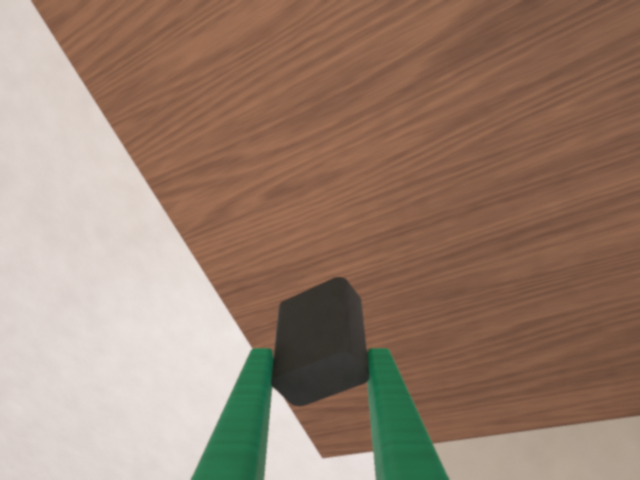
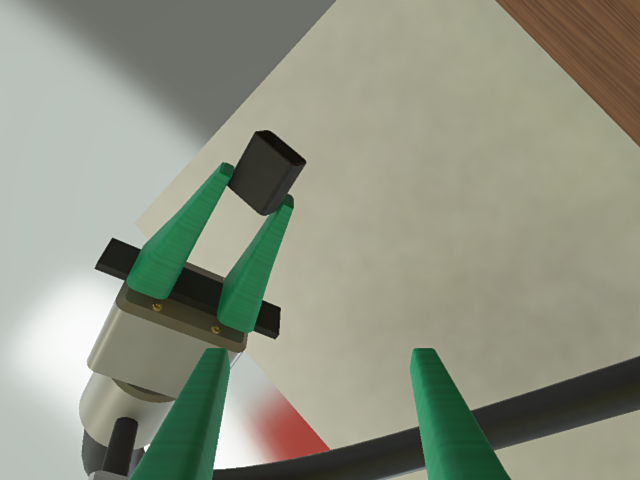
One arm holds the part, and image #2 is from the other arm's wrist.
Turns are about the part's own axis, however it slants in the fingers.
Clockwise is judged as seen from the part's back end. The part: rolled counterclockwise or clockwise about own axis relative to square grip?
Counterclockwise
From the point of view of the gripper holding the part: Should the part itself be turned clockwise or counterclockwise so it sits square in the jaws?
Clockwise
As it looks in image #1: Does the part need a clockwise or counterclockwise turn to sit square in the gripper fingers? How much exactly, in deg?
Clockwise, 31°
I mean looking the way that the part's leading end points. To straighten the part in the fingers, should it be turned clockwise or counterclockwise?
Clockwise
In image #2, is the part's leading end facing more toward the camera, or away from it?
Toward
